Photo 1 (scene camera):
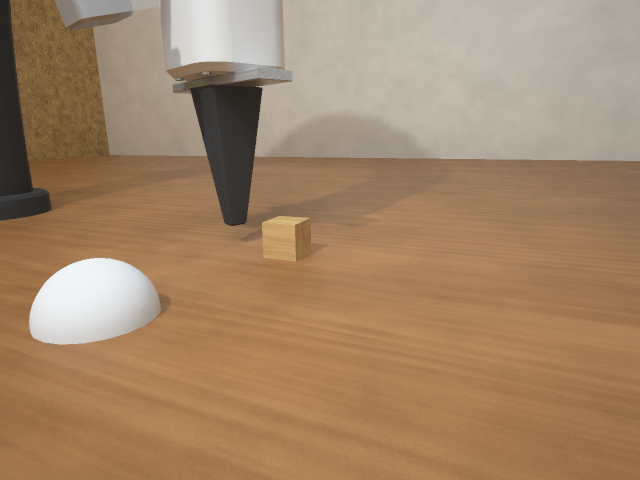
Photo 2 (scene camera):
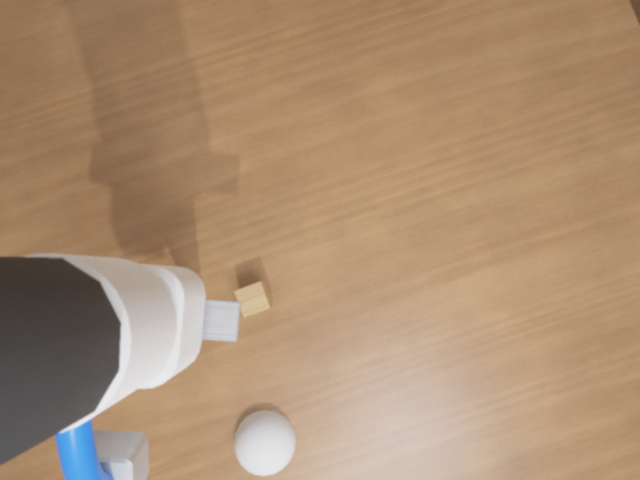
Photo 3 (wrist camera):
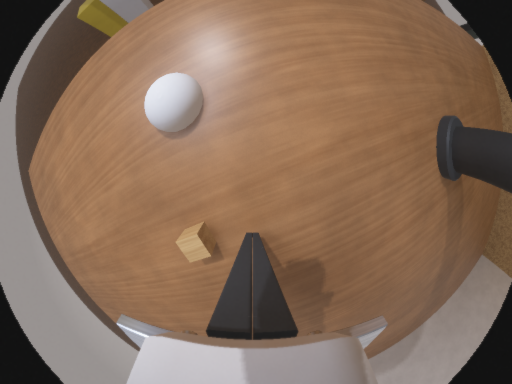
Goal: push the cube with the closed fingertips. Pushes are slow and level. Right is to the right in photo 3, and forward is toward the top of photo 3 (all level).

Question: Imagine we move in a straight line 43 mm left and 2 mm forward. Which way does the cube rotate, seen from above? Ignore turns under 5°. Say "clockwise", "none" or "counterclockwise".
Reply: counterclockwise

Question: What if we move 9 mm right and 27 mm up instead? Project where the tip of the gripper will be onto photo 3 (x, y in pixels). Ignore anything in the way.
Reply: [266, 260]
